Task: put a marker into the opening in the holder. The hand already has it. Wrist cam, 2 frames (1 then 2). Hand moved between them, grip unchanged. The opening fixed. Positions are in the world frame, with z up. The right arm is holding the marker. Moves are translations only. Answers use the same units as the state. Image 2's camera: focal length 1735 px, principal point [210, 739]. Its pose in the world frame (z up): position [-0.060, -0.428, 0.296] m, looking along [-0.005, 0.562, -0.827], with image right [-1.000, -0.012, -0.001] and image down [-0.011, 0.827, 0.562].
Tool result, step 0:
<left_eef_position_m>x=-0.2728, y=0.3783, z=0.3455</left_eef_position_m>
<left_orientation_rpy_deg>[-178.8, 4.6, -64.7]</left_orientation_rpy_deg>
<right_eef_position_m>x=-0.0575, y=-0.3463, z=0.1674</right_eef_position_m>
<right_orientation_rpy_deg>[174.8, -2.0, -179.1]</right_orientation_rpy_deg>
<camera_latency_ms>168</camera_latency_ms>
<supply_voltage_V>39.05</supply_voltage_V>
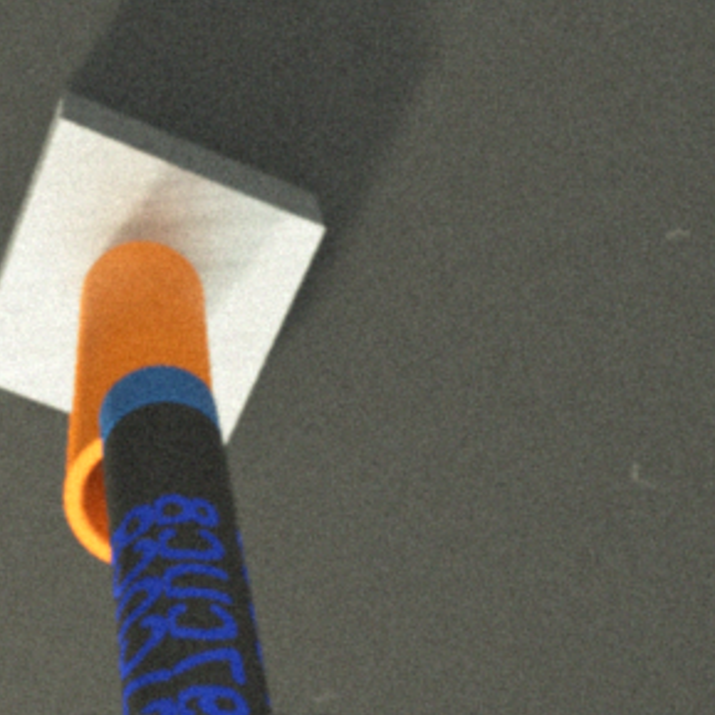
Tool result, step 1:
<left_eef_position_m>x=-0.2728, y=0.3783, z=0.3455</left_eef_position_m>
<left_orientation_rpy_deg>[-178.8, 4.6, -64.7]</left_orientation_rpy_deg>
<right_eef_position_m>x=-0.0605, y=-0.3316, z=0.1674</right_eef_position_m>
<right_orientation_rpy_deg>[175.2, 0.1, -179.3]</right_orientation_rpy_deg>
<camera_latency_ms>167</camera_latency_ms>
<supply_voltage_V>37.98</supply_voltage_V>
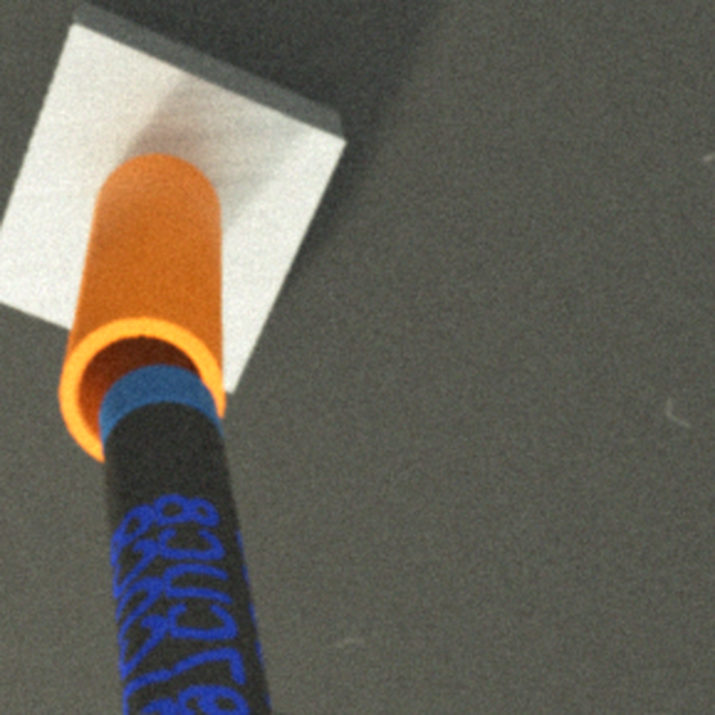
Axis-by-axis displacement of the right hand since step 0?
x=-0.0030, y=0.0147, z=0.0000

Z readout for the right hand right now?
0.1674 m

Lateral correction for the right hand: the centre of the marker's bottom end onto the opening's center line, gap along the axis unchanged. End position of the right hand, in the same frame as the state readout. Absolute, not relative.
x=-0.0582, y=-0.3290, z=0.1674
